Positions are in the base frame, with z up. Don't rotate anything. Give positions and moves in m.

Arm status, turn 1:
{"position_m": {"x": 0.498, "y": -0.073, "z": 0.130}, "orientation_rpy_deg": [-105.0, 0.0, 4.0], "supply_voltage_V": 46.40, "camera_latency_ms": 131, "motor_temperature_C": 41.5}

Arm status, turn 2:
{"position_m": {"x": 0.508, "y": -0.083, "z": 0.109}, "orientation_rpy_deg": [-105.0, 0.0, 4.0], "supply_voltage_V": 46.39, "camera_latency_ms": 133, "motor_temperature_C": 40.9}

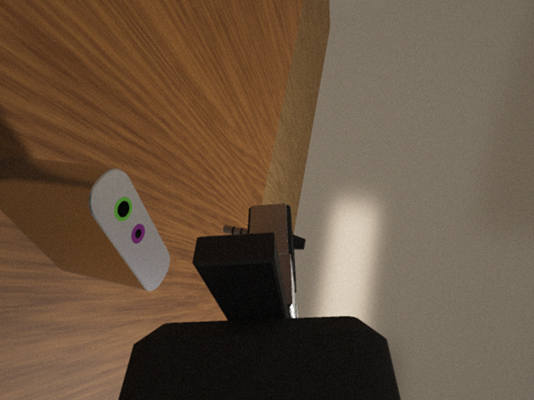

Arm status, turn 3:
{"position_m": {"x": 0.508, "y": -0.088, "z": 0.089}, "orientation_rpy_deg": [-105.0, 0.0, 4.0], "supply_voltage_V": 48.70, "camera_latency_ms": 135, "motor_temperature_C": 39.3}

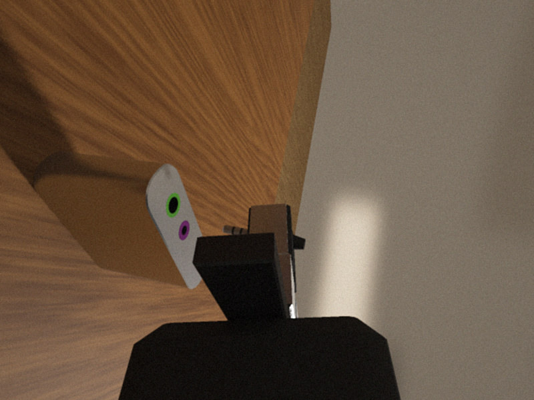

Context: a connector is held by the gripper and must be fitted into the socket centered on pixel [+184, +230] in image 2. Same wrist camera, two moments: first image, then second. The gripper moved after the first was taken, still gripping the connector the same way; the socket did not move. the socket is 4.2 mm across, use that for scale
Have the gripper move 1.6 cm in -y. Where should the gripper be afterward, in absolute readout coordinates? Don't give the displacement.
{"x": 0.508, "y": -0.104, "z": 0.089}
